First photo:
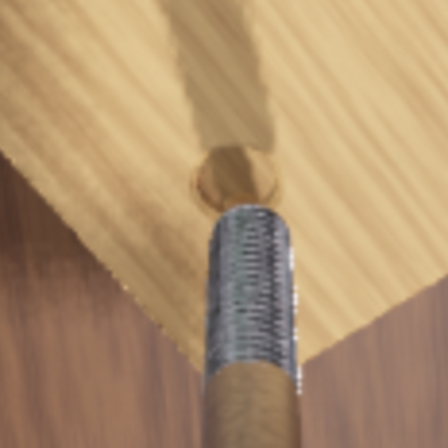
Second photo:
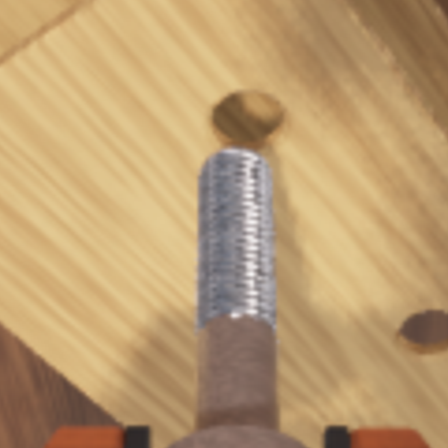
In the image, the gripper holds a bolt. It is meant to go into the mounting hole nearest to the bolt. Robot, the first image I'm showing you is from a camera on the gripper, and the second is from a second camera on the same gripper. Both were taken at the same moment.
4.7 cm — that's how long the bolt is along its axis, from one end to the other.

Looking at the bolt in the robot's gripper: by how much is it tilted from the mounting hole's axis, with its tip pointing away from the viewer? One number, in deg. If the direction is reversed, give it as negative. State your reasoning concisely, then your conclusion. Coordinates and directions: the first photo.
Tip at [250, 238]
20 mm back along its center line: [250, 364]
If it were straight, that would be at [250, 364]
The difference has a component of 0.2 px away from the viewer
At about 10.14 px/mm, that's 0.2 / 10.14 = 0.0 mm
Its back end leans asin(0.0 / 20) = 0° that way
Answer: 0
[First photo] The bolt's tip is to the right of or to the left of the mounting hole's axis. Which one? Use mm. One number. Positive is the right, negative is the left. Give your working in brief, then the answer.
Tip at [250, 238], mounting hole at [236, 184]
Gap along the axis ≈ 9.3 mm
Pushed straight in, it lands at [250, 190]
Its miss has a component of 13.8 px to the right
Scale that way ≈ 9.87 px/mm
Offset = 13.8 / 9.87 = 1.4 mm
Answer: 1.4
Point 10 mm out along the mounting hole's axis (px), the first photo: [235, 236]
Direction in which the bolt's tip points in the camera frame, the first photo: [0.00, -0.36, 0.93]
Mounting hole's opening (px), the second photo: [247, 126]
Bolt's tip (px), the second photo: [235, 175]
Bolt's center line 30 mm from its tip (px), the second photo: [236, 382]
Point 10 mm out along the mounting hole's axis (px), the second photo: [248, 184]
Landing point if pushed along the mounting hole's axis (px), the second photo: [234, 121]
